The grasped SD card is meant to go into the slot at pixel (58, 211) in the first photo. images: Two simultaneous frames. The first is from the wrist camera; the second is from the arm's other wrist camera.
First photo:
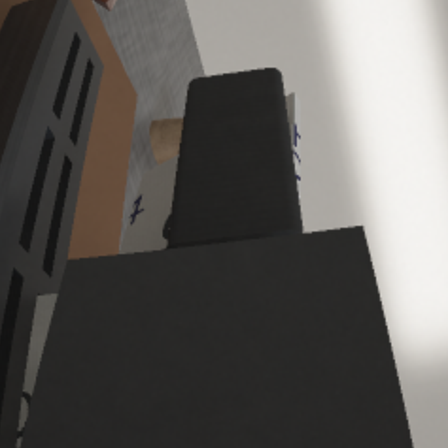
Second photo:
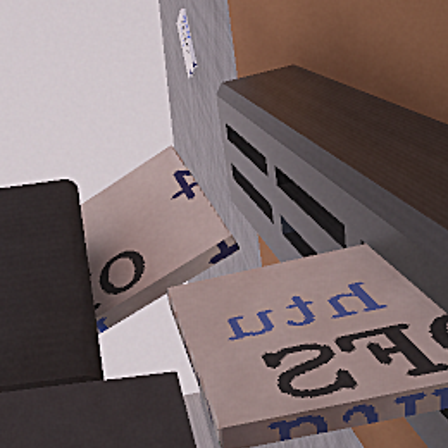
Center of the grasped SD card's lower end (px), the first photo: (132, 223)
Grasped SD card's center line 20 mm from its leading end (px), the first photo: (229, 173)
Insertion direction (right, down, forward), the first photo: [-0.97, 0.19, 0.13]
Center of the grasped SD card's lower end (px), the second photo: (202, 190)
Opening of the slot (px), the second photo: (305, 202)
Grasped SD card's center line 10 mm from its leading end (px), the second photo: (129, 237)
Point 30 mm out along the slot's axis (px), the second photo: (60, 259)
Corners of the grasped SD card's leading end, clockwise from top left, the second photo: (171, 144), (232, 234), (240, 248), (179, 156)
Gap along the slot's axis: 11.9 mm
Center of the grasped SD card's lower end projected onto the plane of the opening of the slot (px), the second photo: (305, 166)
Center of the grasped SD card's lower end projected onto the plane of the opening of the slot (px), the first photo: (69, 234)
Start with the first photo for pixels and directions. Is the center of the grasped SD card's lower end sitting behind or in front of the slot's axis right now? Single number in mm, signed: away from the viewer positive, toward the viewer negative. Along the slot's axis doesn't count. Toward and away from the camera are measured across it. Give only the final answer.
2.8
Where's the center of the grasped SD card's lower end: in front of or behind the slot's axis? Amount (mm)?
Behind, 2.8 mm
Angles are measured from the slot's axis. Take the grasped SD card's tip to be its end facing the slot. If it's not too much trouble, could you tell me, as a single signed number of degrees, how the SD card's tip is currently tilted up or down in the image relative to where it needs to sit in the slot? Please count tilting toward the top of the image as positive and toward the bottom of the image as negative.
-14°
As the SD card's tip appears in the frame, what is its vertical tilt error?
Tip tilted down
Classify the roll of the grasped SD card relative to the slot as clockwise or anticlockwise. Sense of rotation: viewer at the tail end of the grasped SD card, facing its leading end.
Clockwise
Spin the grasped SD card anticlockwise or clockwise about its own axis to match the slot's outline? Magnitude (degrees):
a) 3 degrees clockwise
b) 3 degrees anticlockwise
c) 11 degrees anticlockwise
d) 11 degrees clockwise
c
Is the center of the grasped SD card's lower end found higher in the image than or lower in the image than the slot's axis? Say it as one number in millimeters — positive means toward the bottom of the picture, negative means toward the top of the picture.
4.2
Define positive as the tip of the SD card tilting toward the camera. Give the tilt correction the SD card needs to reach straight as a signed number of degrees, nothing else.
16
